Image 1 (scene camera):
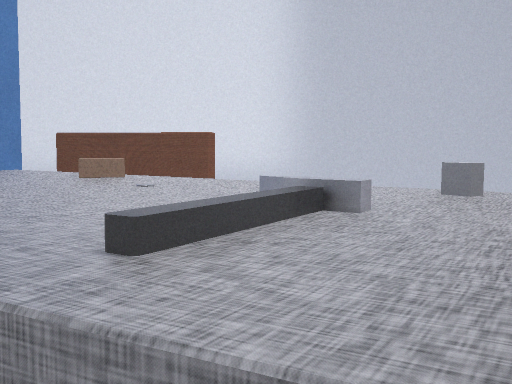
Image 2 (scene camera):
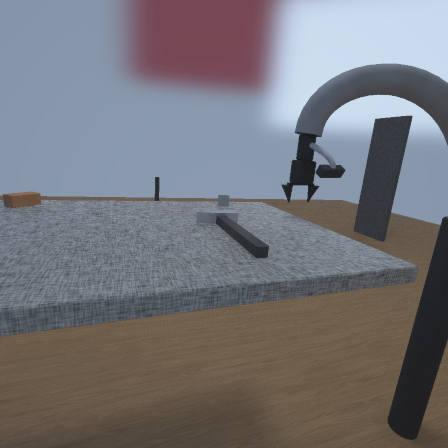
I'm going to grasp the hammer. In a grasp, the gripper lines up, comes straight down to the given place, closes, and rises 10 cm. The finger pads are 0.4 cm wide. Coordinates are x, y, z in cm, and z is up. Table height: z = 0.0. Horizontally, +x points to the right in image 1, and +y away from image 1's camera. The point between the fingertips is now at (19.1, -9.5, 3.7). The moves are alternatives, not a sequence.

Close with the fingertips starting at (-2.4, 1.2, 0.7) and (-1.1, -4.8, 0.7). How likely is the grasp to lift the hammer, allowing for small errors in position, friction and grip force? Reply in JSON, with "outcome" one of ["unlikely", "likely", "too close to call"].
{"outcome": "unlikely"}

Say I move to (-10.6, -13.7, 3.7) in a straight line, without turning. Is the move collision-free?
Yes

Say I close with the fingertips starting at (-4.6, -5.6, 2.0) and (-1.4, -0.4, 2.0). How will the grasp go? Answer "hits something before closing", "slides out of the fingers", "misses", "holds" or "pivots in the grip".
holds

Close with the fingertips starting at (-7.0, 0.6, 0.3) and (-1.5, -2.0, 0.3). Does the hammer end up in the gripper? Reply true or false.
false
